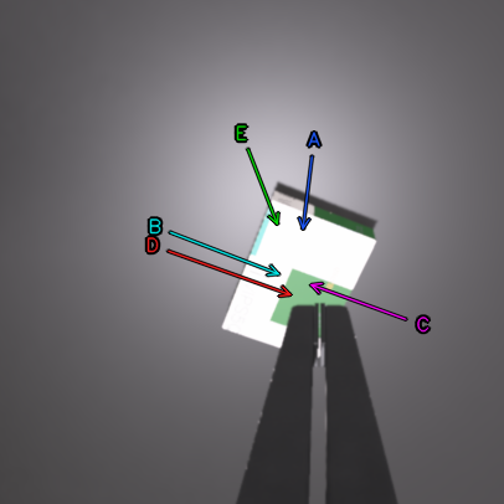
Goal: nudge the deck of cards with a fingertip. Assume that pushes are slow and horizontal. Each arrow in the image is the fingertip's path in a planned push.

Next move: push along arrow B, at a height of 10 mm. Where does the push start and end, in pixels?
From (170, 232) to (278, 273)

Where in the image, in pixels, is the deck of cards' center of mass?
(297, 279)

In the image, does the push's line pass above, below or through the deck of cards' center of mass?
Through it

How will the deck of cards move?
It slides along with almost no turn.
